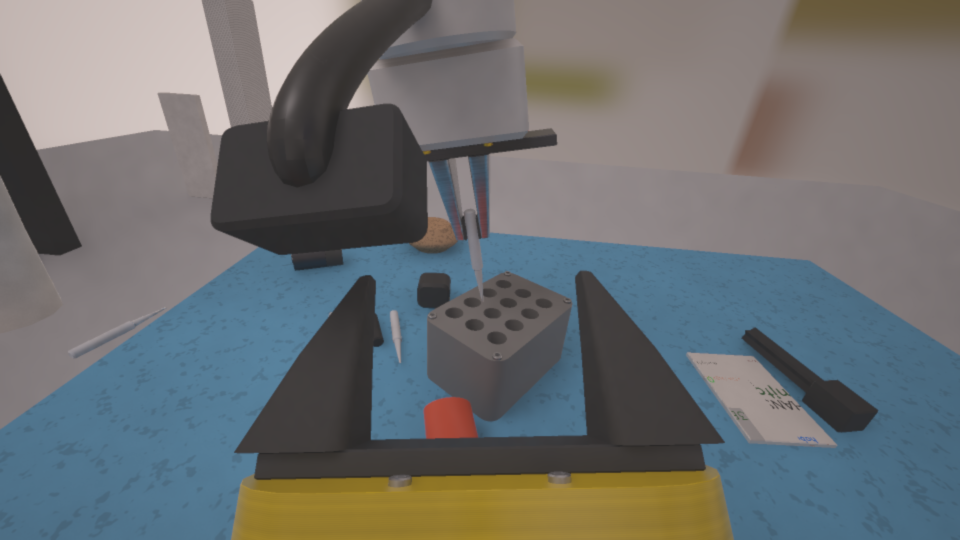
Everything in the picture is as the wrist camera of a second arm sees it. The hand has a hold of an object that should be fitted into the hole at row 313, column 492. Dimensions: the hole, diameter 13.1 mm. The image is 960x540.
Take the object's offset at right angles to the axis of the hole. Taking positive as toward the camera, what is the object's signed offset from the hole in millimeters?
+2.5 mm
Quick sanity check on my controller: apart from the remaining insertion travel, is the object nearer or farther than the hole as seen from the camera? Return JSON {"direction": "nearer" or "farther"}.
{"direction": "nearer"}
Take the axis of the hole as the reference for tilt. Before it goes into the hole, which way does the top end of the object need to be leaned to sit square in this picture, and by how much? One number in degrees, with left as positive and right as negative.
-11°
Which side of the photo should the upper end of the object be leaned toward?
The right.
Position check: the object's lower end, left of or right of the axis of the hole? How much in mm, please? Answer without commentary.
Left, 7.5 mm
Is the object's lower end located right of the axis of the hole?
No
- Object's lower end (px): (482, 301)
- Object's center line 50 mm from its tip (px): (472, 235)
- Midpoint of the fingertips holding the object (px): (473, 237)
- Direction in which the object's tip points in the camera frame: [0.14, 0.89, 0.44]
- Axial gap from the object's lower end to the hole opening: 10.8 mm
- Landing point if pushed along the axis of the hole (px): (481, 314)
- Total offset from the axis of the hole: 7.9 mm
